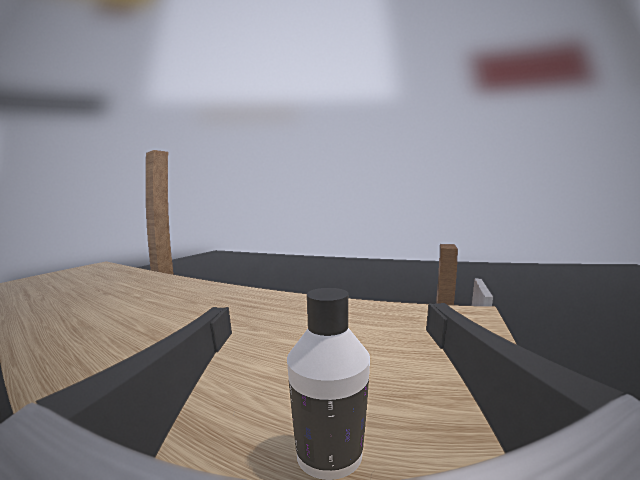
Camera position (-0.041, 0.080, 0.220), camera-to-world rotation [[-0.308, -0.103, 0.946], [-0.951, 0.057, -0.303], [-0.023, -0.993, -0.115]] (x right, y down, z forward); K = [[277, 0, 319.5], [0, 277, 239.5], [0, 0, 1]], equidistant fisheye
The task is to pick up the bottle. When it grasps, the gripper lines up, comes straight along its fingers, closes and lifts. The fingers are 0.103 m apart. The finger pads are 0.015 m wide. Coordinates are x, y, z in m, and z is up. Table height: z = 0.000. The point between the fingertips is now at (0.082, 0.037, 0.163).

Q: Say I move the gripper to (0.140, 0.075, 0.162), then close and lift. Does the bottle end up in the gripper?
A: No
